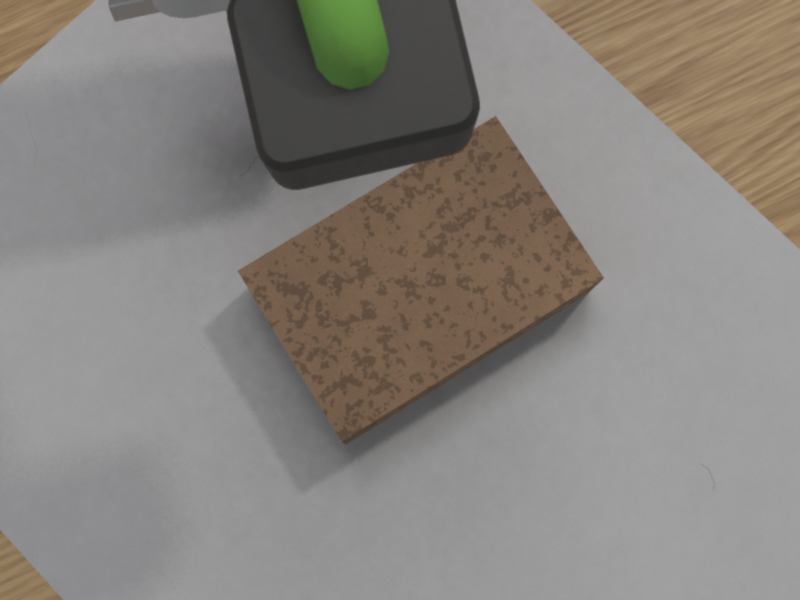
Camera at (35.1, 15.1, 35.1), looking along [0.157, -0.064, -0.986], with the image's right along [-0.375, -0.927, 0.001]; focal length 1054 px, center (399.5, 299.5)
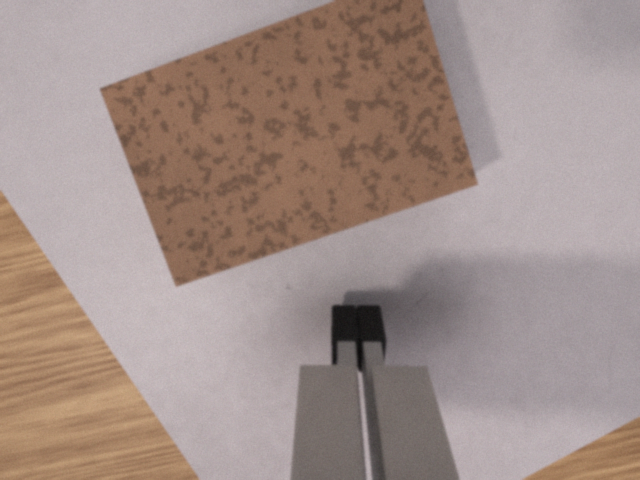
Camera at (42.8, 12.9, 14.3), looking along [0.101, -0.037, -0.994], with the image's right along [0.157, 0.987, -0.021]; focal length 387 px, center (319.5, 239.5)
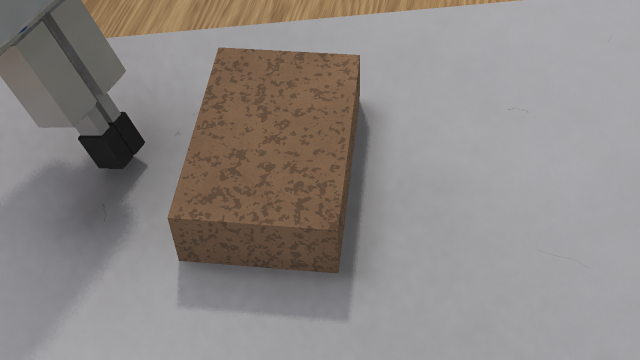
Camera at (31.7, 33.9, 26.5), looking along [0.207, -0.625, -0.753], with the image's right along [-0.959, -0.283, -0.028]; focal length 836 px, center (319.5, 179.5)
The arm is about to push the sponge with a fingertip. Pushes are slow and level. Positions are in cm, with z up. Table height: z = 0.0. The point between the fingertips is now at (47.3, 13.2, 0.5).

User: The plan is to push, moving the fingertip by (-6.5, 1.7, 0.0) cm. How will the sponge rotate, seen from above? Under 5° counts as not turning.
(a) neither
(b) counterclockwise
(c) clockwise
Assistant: b
